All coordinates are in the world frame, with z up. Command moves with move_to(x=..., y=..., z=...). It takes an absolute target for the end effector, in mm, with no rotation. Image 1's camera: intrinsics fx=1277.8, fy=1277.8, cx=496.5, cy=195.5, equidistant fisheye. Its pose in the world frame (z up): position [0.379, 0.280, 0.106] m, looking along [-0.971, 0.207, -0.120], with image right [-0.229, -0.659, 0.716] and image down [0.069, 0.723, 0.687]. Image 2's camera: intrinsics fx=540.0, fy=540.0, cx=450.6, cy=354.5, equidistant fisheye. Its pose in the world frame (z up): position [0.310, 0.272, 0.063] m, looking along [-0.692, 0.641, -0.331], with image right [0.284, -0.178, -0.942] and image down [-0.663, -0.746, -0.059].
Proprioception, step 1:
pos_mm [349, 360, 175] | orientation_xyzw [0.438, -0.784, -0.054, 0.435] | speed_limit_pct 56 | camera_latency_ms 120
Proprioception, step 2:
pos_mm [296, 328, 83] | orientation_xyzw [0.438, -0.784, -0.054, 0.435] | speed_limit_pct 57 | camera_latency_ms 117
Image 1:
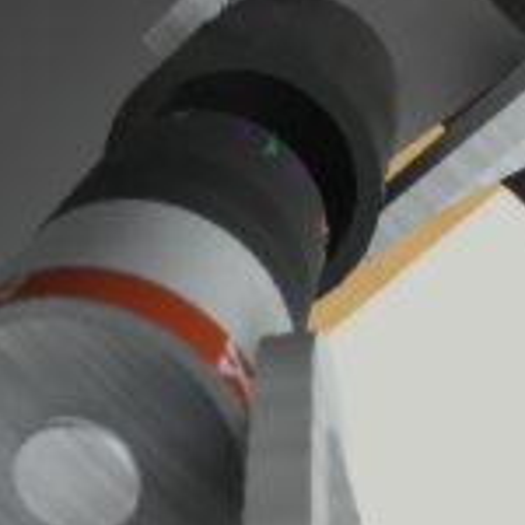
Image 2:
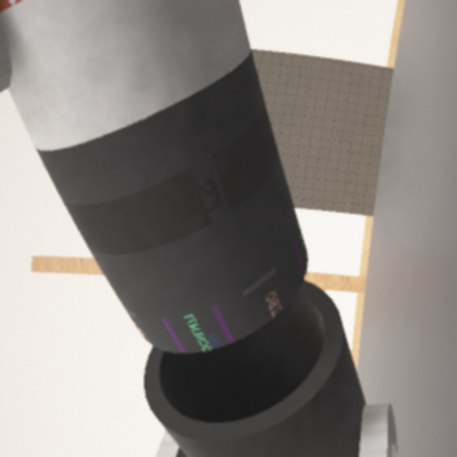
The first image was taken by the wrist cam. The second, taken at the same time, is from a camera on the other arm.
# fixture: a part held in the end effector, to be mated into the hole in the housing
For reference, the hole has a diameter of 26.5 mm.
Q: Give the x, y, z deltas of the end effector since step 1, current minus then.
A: [-53, -32, -92]
